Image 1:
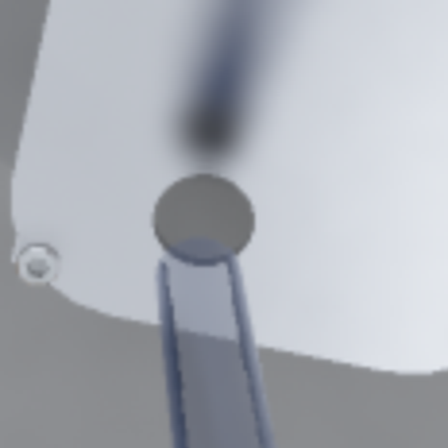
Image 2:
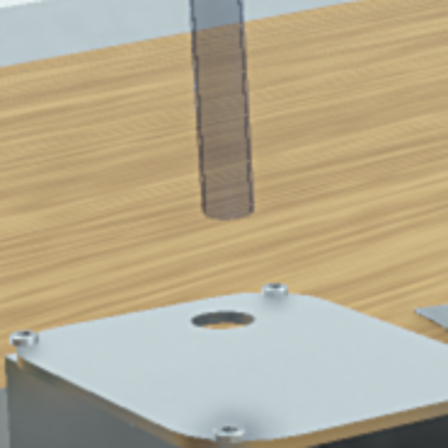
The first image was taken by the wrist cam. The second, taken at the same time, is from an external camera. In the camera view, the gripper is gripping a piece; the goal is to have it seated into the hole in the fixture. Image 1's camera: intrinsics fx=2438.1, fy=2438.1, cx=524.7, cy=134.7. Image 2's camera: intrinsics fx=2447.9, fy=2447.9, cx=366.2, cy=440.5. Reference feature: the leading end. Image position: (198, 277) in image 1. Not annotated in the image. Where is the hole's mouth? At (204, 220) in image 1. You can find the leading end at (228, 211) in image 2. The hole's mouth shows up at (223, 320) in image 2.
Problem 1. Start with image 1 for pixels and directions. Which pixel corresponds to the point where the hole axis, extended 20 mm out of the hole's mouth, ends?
(198, 287)
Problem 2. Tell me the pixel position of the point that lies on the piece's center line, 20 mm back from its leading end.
(208, 344)
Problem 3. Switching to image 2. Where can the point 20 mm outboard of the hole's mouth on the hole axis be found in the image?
(219, 222)
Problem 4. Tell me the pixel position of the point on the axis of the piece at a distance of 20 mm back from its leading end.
(222, 113)
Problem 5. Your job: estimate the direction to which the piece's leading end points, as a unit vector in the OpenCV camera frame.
[0.03, 0.91, 0.42]
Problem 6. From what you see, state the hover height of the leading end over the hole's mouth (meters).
0.0228
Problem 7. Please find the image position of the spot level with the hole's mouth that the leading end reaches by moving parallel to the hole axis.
(232, 322)
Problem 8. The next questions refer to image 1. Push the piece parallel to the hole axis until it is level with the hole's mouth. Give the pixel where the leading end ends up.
(205, 201)
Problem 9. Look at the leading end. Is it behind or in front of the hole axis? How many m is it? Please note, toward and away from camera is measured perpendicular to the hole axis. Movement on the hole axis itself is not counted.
0.0027 m in front
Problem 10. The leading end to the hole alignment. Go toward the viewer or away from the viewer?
away
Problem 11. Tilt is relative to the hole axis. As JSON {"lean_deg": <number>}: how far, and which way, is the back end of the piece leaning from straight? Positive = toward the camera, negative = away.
{"lean_deg": 3.9}
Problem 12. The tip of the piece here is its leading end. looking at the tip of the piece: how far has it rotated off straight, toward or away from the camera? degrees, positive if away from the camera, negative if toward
+3.9°
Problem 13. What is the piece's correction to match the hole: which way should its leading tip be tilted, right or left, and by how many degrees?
Right, 5.0 degrees
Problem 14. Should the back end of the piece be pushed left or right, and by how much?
Left, 5.0°
